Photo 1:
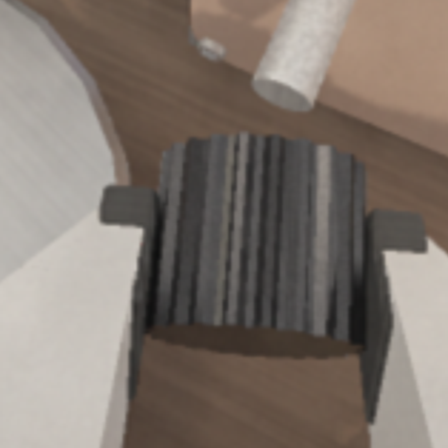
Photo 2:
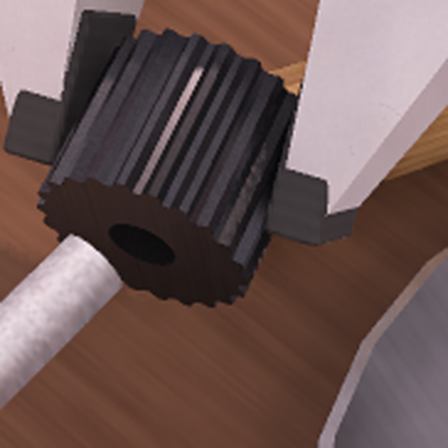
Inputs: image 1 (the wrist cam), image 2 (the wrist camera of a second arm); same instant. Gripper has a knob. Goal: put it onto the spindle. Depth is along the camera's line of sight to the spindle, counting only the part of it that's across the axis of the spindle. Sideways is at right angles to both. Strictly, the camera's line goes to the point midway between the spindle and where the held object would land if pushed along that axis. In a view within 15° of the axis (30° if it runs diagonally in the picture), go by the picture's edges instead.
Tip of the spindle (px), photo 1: (281, 95)
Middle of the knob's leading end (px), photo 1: (263, 166)
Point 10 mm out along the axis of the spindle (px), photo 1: (252, 163)
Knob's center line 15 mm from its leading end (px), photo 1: (256, 281)
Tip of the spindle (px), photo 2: (94, 262)
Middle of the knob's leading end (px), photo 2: (141, 244)
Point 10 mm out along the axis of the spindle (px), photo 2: (154, 203)
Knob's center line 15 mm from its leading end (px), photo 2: (191, 145)
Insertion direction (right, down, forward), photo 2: [-0.63, 0.67, -0.38]
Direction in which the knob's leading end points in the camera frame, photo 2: [-0.35, 0.81, -0.48]
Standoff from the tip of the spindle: 7.5 mm
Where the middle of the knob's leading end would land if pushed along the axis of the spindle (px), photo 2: (98, 288)
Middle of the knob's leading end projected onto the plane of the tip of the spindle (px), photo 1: (284, 117)

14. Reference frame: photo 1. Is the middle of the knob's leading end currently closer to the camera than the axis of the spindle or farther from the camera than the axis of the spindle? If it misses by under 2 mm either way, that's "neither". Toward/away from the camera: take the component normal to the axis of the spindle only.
Farther
